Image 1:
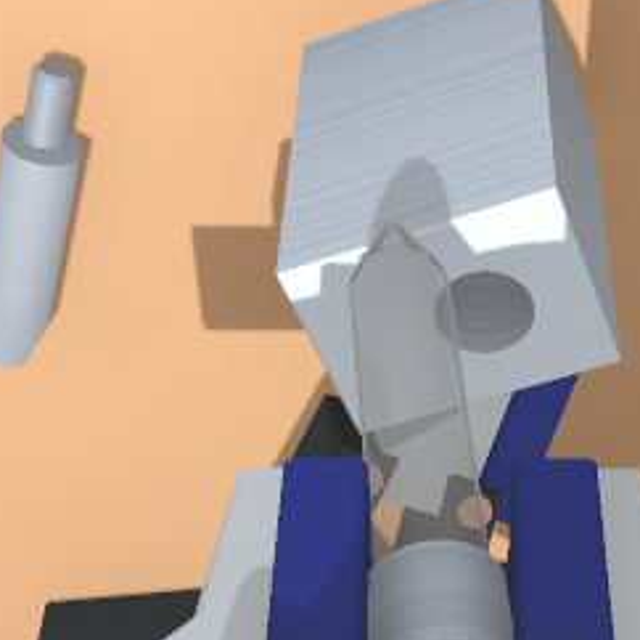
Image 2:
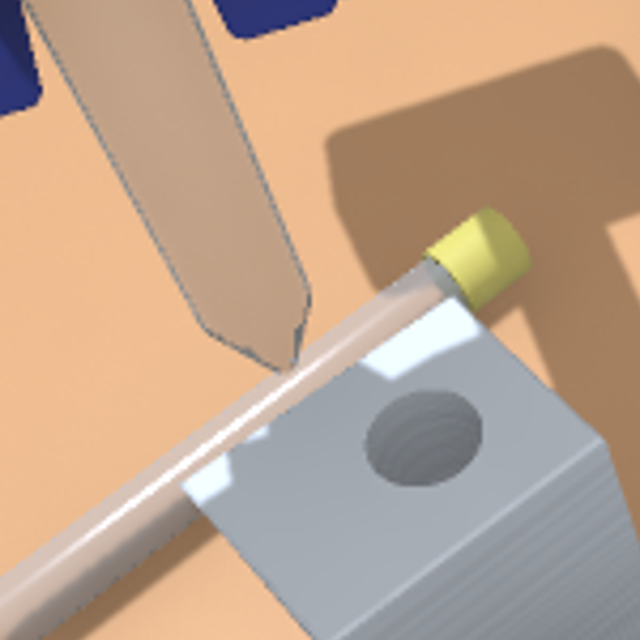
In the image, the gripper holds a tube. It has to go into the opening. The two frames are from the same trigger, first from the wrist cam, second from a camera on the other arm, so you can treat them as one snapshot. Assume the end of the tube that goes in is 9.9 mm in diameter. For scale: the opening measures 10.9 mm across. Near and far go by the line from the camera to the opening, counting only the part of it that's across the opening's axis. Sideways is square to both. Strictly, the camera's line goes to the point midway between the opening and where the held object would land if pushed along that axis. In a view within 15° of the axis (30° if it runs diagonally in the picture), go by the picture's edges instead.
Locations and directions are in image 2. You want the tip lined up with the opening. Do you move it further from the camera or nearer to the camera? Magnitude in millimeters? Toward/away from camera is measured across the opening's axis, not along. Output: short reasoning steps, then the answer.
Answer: Image 2: tip at (283, 363), opening at (424, 437)
Image 1: tip at (392, 231), opening at (484, 312)
Let g be the gap along the axis, d the offset away from image 2's camera, and s the offset to the right in image 2
s ≈ -7.6 mm
In image 2 it looks 11.3 mm out along the axis: 0.64 g + 0.77 d + 0.03 s = 11.3
In image 1 it looks -8.5 mm out along the axis: 0.6 g - 0.8 d - 0.09 s = -8.5
Solving: g = 2.2 mm, d = 13.1 mm
=> Nearer, 13.1 mm

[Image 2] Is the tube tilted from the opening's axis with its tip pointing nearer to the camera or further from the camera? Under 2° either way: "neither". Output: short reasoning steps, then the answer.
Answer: Tip at (283, 363)
30 mm back along its center line: (161, 110)
If it were straight, that would be at (116, 100)
The difference has a component of 24.7 px nearer to the camera
At about 9.45 px/mm, that's 24.7 / 9.45 = 2.6 mm
Its back end leans asin(2.6 / 30) = 5° that way, so its tip points further from the camera
=> Further

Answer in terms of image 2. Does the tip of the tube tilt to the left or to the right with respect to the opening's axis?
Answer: Left
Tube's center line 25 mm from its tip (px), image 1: (412, 401)
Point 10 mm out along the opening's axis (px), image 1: (486, 371)
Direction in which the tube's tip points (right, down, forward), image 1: [-0.09, -0.73, 0.68]
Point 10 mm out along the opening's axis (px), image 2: (387, 368)
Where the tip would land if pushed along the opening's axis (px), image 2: (292, 378)
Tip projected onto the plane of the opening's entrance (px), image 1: (392, 219)

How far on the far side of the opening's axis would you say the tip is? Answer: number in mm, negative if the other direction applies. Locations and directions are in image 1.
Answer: -11.8

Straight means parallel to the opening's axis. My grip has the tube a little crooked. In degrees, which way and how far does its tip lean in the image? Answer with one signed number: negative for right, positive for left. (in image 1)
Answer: 5°
